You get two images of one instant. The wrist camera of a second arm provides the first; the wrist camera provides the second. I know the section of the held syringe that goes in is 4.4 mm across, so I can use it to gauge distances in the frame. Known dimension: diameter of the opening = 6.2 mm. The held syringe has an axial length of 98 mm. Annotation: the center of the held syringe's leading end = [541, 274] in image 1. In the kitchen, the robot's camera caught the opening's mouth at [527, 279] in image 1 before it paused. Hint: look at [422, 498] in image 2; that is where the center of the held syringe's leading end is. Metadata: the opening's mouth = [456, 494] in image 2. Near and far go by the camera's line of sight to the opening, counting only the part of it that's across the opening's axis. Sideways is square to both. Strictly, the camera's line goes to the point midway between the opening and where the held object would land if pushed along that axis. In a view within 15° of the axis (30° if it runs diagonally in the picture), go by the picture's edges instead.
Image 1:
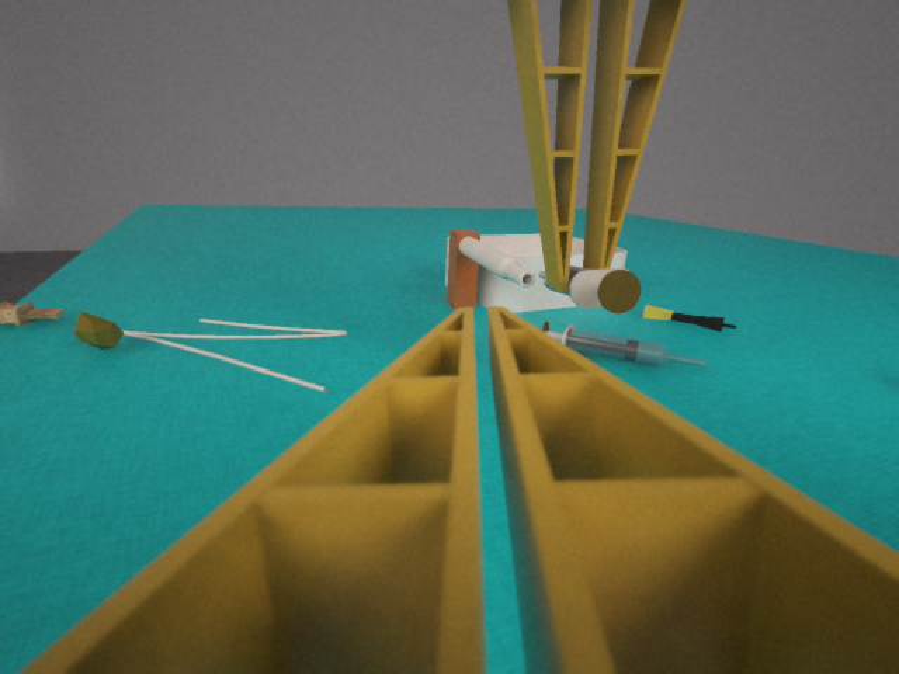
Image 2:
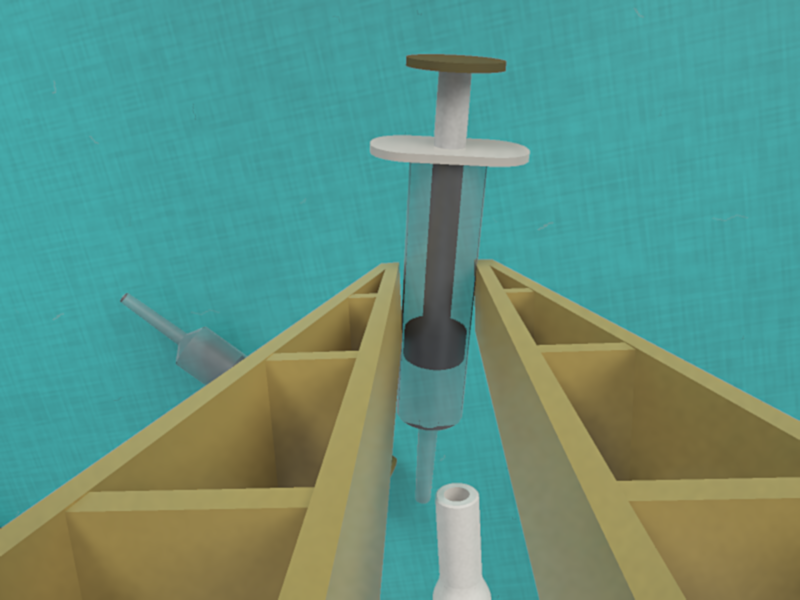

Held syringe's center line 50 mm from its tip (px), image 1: [574, 281]
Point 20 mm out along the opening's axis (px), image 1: [542, 287]
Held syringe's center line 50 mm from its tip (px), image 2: [437, 308]
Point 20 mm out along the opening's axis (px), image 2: [453, 418]
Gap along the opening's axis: 0.9 mm
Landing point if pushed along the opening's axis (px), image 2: [422, 501]
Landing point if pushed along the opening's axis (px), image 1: [540, 274]
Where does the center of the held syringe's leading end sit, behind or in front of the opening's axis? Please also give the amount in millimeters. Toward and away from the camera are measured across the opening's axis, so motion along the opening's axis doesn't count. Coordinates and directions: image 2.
In front, 2.4 mm
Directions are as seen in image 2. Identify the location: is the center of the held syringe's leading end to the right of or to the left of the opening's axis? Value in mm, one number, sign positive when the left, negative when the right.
+8.1
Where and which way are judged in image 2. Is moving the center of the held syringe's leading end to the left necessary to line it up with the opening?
No
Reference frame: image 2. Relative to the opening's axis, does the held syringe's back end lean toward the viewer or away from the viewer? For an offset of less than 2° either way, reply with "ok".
Toward
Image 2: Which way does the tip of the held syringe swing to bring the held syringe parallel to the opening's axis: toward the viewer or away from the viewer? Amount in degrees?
Toward, 9°
